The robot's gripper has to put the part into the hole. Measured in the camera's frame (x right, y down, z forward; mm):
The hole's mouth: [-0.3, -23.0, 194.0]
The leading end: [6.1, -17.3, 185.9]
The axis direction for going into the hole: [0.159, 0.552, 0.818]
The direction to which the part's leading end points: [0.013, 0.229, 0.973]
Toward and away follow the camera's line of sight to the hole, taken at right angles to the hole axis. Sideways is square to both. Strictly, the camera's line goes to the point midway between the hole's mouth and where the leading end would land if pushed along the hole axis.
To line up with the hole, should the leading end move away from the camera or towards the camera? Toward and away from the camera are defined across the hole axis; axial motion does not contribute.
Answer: Away
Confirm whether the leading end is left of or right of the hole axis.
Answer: Right
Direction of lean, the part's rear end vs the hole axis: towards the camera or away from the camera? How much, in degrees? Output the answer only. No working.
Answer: 22° towards
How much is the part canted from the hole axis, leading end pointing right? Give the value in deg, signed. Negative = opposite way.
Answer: -4
